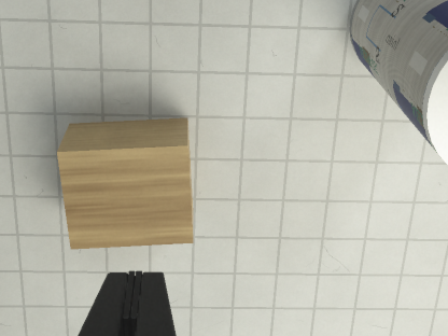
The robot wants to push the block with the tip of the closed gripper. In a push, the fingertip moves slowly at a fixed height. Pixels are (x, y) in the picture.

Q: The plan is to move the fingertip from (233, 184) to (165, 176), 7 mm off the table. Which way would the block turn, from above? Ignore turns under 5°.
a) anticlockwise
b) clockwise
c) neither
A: c
